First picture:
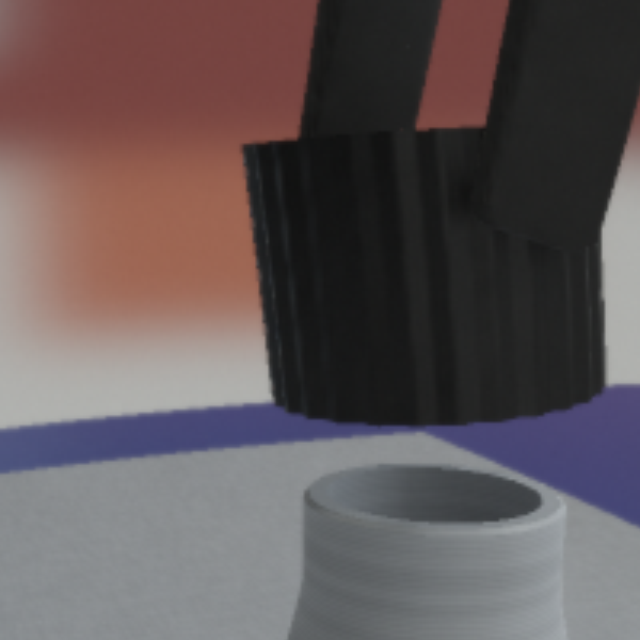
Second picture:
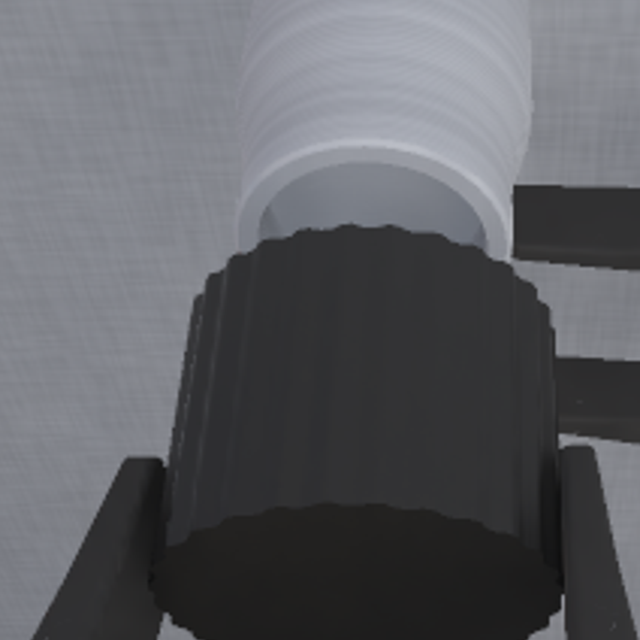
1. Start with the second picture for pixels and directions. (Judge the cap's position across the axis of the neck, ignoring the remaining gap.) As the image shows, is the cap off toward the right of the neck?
Yes

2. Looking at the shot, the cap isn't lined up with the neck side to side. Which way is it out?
Right

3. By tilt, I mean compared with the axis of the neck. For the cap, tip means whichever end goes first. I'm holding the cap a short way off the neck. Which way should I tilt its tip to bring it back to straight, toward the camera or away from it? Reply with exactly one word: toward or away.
away

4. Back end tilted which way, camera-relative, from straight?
Away from the camera.
